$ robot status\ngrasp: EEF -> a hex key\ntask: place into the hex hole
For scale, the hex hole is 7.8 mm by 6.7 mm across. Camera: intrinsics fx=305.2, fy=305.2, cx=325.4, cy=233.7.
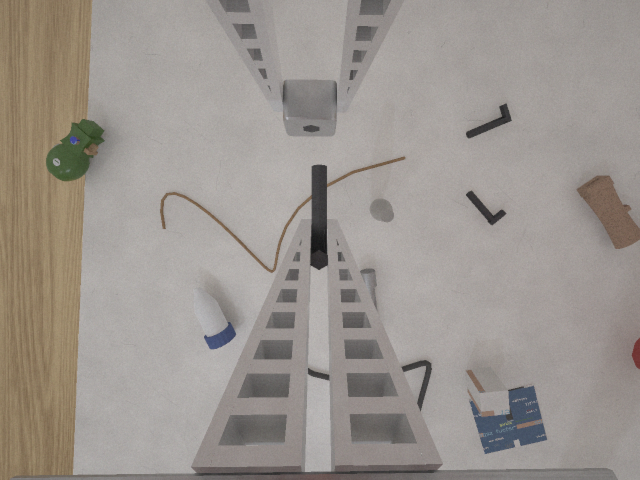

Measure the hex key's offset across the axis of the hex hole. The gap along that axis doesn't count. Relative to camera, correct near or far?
Far
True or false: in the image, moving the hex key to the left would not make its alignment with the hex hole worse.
True
